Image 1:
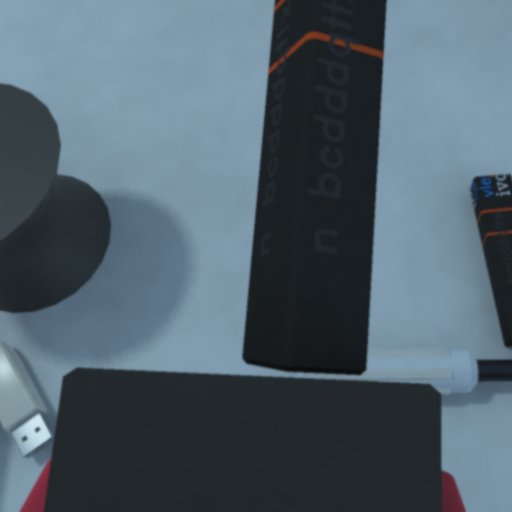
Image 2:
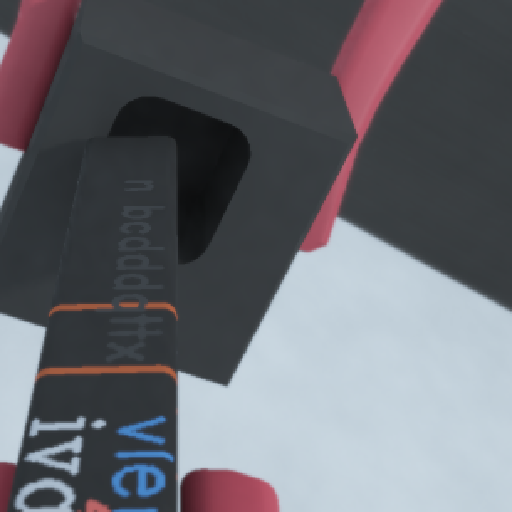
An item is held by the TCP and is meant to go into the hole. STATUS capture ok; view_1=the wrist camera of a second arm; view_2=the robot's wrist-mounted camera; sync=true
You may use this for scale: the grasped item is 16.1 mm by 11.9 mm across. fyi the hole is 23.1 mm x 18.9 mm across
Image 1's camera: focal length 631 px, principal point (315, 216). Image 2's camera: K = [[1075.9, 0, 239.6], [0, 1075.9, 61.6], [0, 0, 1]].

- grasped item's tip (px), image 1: (300, 369)
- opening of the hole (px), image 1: (273, 377)
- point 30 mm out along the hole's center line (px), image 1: (286, 159)
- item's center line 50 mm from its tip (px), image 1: (326, 25)
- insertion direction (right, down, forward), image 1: [-0.04, 0.97, -0.25]
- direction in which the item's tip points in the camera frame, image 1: [-0.07, 0.98, -0.19]
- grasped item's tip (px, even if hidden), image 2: (132, 190)
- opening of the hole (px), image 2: (163, 183)
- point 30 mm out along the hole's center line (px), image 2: (158, 314)
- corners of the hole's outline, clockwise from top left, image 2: (129, 85), (262, 135), (195, 273), (67, 229)
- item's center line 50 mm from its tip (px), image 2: (110, 423)
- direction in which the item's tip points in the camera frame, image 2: [-0.06, -0.30, 0.95]
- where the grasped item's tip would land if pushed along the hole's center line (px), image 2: (132, 186)
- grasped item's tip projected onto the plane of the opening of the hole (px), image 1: (300, 378)
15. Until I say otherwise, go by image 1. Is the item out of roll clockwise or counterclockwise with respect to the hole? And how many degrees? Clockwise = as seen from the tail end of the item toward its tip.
counterclockwise, 23°
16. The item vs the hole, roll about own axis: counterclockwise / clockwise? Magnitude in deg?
counterclockwise, 23°
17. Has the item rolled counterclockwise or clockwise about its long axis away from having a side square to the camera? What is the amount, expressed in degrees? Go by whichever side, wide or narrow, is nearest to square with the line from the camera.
counterclockwise, 25°
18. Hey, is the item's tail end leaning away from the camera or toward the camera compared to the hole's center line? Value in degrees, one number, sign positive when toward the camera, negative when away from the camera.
4
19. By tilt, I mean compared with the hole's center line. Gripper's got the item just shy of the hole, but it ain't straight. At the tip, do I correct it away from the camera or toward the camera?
Toward
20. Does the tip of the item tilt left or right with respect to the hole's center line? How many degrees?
left, 1°
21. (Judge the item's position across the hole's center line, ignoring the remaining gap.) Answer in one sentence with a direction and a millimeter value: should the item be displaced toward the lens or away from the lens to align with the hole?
It should be displaced 2.1 mm toward the lens.
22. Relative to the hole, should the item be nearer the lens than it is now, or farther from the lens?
Nearer
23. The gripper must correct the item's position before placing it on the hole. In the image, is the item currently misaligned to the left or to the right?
To the right
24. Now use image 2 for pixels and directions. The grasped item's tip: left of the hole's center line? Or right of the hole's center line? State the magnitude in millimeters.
left, 4.1 mm
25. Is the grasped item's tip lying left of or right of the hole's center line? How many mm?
left, 4.1 mm
